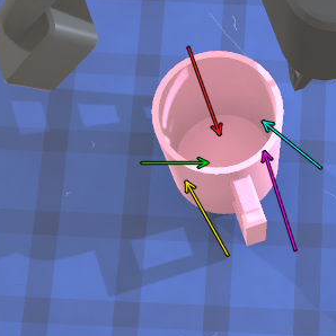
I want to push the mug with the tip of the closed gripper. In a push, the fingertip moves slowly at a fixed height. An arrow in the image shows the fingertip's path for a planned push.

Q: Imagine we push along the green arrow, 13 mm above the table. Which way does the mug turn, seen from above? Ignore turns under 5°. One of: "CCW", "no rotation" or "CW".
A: no rotation
